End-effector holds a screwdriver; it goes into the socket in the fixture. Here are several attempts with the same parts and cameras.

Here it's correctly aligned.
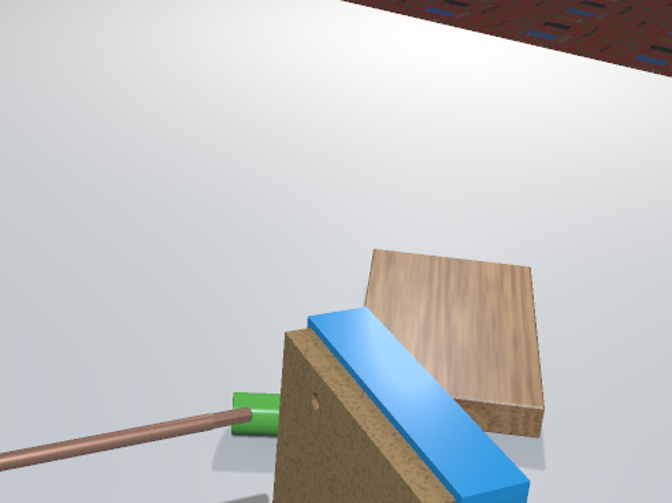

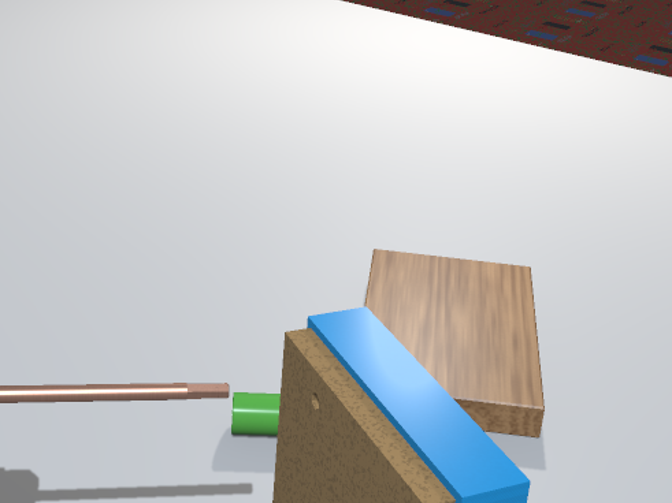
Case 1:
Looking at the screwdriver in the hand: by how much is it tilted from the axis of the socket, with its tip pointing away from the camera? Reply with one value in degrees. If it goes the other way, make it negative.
-12
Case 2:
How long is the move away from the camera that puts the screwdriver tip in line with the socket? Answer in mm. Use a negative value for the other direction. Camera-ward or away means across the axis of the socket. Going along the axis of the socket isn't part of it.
4.1
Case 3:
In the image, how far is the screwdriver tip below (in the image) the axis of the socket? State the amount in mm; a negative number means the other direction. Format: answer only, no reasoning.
-6.5
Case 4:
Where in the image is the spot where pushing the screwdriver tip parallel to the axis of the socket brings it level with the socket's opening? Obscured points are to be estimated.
[317, 374]

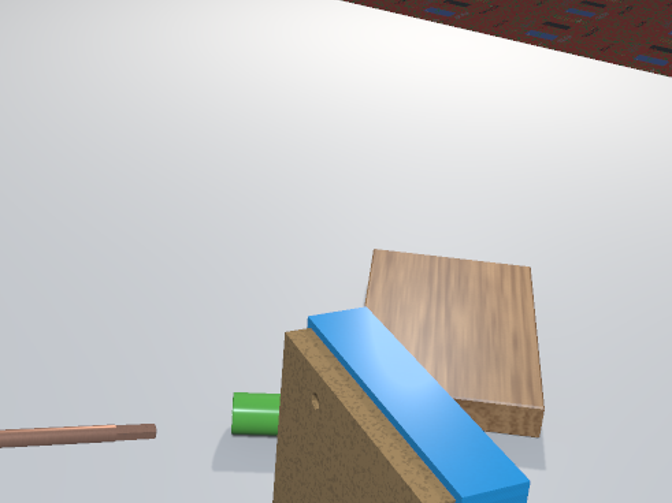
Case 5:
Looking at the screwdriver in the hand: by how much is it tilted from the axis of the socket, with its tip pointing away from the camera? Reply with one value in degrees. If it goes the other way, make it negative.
8
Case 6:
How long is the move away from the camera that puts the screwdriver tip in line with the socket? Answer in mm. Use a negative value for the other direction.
-1.2
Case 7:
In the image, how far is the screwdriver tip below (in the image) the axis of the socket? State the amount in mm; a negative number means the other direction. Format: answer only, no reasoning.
-0.3
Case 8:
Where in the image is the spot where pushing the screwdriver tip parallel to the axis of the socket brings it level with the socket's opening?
[313, 400]

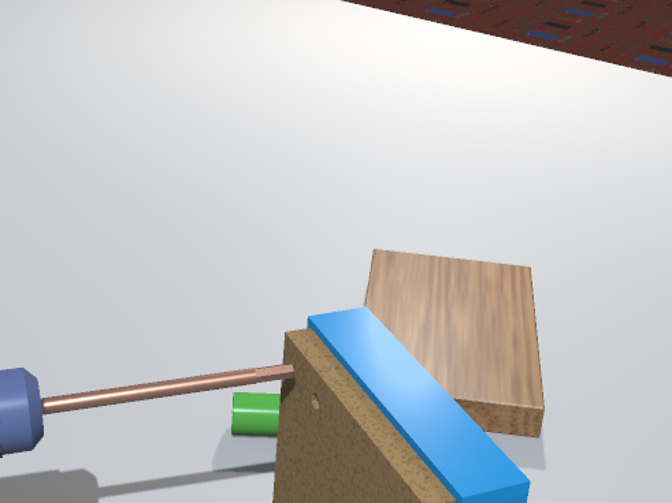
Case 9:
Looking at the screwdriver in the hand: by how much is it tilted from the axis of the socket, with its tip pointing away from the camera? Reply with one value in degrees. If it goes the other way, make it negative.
-8
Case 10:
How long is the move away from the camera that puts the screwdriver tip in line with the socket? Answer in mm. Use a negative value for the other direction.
-6.3
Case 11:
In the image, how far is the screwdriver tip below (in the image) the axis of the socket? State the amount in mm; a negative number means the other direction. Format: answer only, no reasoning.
-8.7
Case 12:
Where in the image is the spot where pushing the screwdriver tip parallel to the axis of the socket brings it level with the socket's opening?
[300, 368]

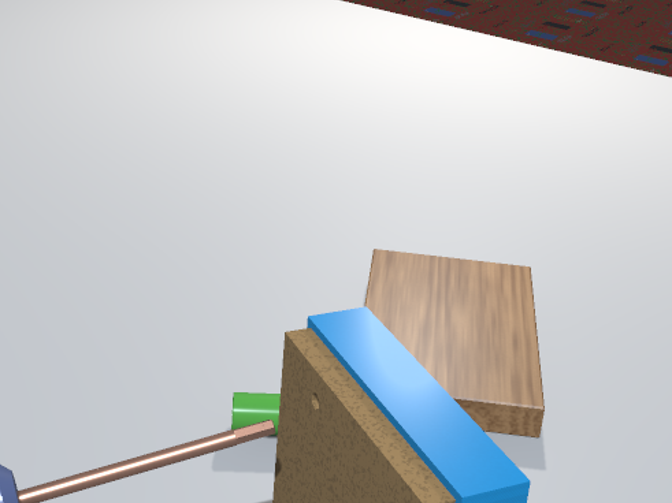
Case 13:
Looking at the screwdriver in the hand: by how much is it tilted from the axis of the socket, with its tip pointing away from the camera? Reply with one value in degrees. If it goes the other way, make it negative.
-11
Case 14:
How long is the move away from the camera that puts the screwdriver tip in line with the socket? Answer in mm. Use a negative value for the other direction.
-3.2
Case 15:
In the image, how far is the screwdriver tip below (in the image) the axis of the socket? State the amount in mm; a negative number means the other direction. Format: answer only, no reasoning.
4.0
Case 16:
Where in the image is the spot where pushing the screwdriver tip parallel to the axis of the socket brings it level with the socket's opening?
[313, 418]

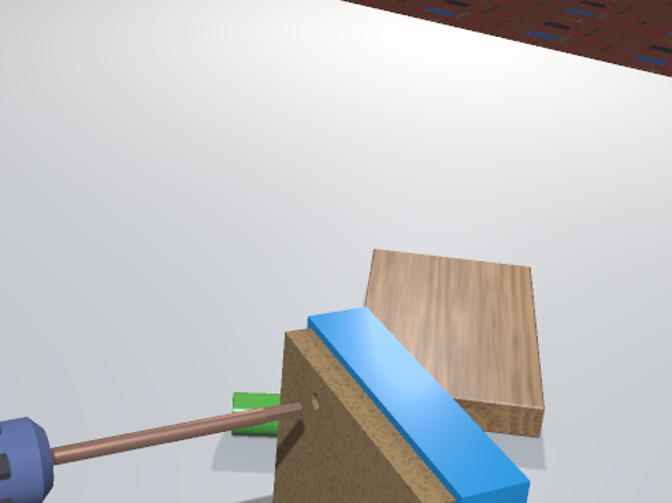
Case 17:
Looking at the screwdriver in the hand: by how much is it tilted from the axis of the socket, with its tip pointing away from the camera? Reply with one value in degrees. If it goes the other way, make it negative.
0
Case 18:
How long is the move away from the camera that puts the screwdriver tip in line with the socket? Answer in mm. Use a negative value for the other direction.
0.7
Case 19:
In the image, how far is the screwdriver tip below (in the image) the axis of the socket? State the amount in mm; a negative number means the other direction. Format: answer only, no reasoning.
1.0
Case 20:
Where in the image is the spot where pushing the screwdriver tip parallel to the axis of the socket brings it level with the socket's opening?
[317, 405]

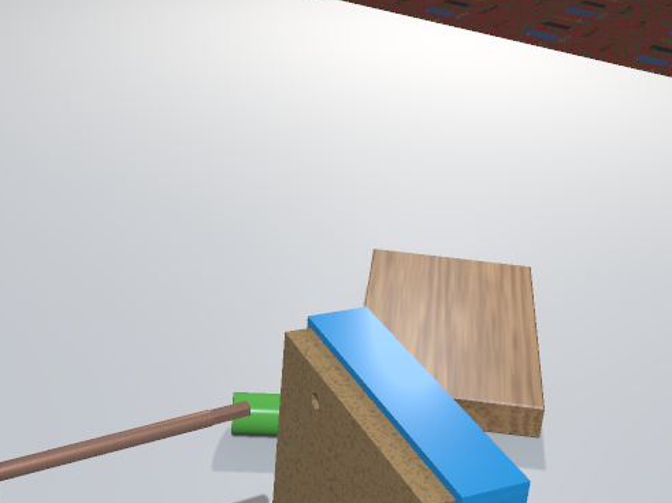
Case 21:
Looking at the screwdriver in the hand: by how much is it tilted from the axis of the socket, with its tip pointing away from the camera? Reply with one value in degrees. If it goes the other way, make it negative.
5
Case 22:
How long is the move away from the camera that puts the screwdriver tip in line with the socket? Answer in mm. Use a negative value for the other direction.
4.9
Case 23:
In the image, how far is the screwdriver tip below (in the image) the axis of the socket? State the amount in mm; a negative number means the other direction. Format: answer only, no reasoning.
-1.5
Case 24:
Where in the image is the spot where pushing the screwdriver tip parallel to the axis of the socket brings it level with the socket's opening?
[321, 394]

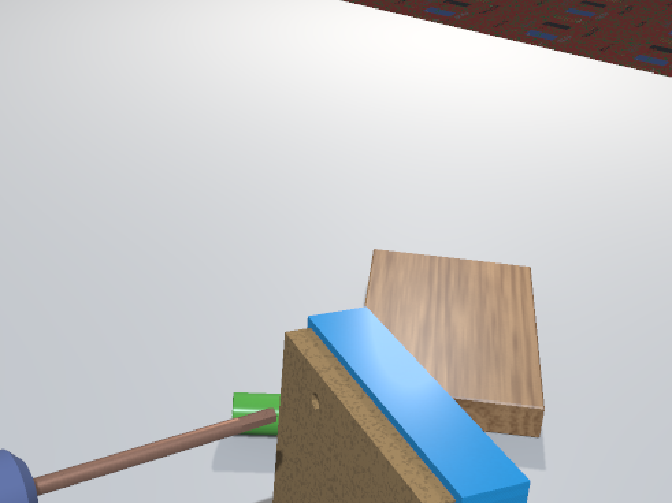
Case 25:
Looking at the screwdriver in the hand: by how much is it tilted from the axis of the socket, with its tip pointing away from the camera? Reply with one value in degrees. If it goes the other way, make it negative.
7
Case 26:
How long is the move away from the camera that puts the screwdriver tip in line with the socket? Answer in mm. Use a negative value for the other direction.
0.6
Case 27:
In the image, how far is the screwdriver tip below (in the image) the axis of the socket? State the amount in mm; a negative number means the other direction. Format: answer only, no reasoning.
1.3
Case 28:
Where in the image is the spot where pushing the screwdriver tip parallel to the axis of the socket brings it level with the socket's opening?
[317, 406]
